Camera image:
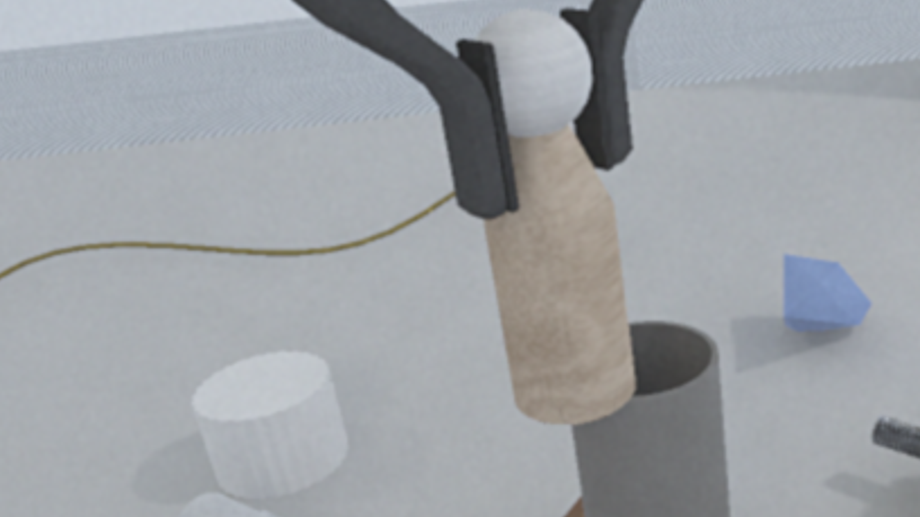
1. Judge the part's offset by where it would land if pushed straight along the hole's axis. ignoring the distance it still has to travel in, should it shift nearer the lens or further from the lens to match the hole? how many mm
further from the lens, 10 mm

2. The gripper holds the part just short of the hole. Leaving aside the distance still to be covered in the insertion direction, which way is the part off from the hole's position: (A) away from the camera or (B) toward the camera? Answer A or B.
B

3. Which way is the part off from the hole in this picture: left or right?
left

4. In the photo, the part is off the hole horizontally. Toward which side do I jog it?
The right side

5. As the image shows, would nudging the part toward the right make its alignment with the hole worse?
No
